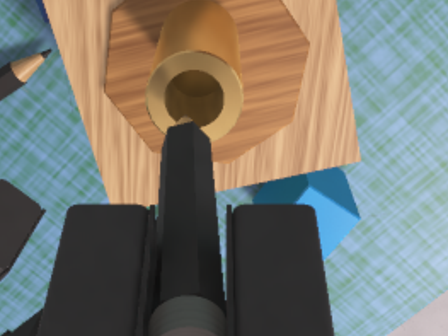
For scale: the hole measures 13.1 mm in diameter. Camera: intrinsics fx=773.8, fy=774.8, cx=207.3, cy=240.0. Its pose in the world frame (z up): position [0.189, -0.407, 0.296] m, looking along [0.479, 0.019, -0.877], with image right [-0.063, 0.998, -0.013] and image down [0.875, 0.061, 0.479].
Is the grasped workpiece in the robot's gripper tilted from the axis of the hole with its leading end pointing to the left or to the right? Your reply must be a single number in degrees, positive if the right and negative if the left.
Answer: -2
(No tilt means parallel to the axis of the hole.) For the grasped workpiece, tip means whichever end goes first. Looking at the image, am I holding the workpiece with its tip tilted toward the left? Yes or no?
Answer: Yes
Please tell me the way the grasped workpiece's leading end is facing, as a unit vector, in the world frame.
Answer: [0.01, -0.04, -1.00]
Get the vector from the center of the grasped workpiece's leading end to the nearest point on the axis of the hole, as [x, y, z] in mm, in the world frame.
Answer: [-3.8, 1.7, 0.0]
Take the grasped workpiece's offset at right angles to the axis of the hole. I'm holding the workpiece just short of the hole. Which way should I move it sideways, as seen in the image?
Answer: Right.
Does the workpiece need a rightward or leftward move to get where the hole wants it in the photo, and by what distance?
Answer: Rightward, 1.5 mm
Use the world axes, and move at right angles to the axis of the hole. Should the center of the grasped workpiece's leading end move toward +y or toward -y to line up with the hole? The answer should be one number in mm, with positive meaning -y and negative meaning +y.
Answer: -1.7
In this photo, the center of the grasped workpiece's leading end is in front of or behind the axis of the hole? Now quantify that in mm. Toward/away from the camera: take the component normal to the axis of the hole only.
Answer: 3.9 mm behind
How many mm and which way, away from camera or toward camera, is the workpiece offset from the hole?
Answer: 3.9 mm away from the camera.
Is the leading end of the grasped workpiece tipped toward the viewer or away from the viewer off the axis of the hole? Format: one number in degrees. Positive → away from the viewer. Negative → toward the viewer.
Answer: 0
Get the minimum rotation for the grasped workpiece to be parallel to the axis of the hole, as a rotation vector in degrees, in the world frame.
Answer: [2, 0, 0]
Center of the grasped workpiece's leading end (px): (185, 117)
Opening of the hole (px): (194, 99)
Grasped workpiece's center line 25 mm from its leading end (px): (185, 161)
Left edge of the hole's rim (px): (164, 96)
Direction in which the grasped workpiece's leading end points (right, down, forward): [-0.03, -0.48, 0.88]
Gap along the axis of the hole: 1.2 mm
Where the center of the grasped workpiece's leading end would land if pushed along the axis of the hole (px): (185, 115)
